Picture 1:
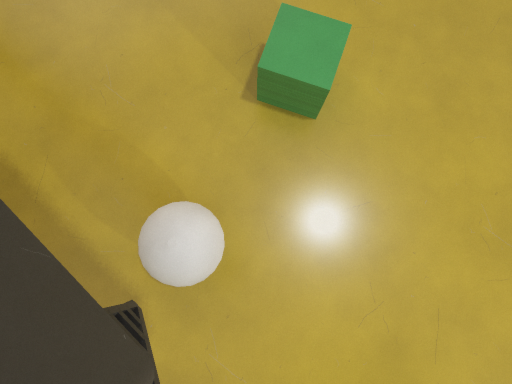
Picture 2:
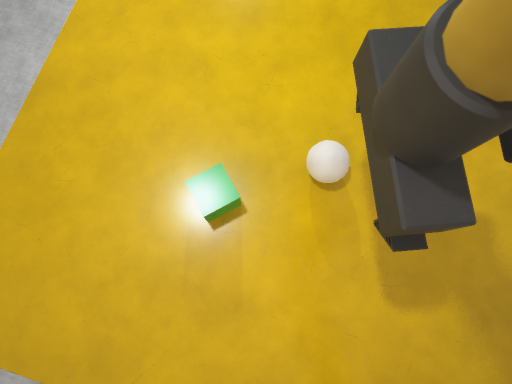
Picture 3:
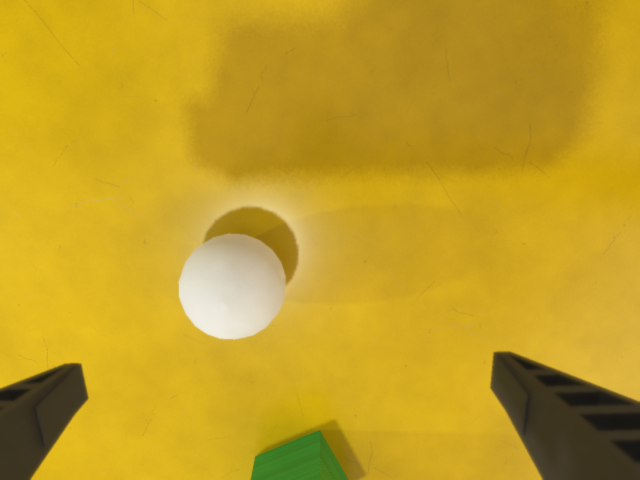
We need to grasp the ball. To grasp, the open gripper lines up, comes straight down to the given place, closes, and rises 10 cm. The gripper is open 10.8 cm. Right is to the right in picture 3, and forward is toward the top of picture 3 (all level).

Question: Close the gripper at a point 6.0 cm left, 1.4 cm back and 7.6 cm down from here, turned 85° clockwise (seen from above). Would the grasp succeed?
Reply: No.
